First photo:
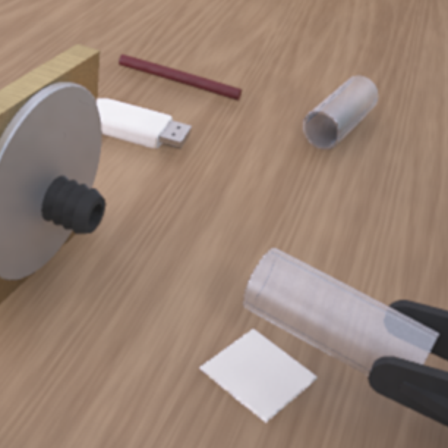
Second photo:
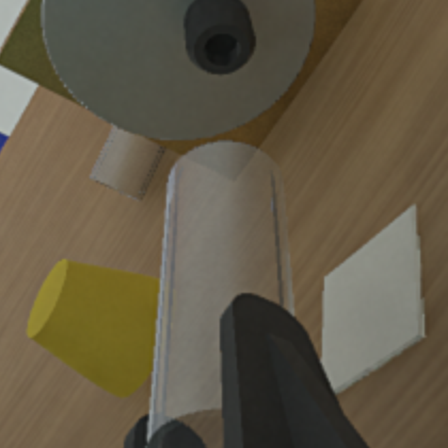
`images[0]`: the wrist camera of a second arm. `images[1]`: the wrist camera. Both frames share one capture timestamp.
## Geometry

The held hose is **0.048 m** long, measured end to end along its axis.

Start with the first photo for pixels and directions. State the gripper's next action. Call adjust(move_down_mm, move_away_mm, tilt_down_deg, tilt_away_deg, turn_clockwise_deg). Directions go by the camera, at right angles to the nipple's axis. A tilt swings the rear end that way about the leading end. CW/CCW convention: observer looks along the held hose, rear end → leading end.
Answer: adjust(2.0, 2.7, -4, 5, 0)
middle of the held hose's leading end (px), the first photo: (259, 277)
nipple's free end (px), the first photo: (95, 215)
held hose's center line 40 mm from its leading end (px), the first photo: (394, 350)
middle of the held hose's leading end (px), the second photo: (225, 186)
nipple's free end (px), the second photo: (221, 49)
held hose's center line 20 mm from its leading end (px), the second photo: (225, 279)
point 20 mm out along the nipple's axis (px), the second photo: (230, 96)
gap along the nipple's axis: 51.2 mm
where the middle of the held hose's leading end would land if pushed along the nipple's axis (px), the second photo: (206, 45)
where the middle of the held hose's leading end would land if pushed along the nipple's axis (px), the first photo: (94, 207)
